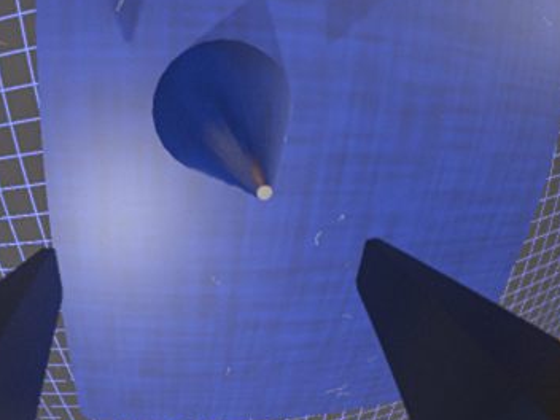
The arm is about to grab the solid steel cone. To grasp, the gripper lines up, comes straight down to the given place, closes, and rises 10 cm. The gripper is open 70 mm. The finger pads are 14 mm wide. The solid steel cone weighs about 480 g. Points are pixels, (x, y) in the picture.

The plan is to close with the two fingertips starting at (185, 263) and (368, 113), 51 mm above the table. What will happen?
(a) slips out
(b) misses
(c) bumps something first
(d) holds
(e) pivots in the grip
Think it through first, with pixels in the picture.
Way in: clear.
The fingers overlap it by 7 mm from their tips.
They meet a corner or a slope.
That's too steep for friction to hold.
Answer: a
